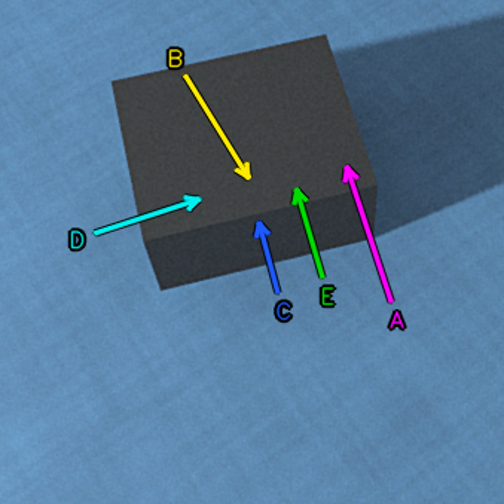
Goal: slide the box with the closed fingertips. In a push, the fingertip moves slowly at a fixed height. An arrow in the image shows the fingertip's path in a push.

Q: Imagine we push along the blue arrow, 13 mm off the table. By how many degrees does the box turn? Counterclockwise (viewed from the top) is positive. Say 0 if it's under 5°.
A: 0

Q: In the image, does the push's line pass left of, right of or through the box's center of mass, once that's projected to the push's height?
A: Through it

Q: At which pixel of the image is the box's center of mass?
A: (244, 161)

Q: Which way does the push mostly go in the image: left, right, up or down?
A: up
